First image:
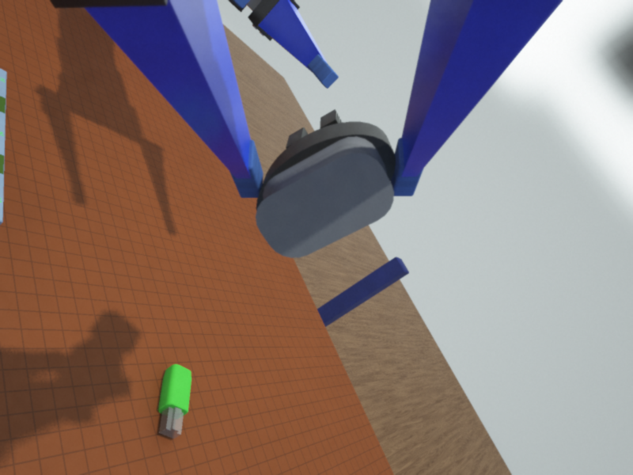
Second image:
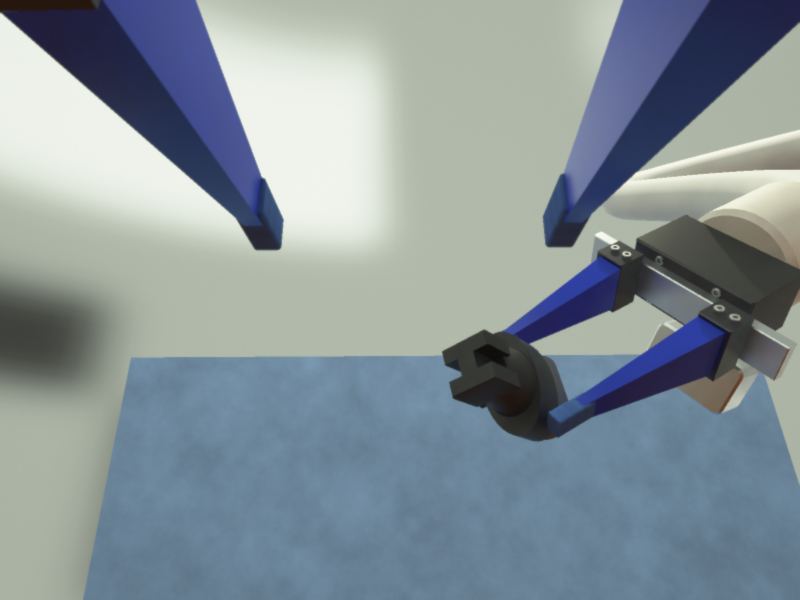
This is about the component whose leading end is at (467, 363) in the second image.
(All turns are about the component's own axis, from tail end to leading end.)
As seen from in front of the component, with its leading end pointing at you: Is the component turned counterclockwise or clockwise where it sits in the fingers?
Clockwise
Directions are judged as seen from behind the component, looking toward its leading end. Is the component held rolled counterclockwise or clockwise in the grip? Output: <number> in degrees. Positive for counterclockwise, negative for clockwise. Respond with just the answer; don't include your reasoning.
29
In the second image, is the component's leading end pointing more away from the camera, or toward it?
Toward
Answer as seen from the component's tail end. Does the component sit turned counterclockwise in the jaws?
Yes
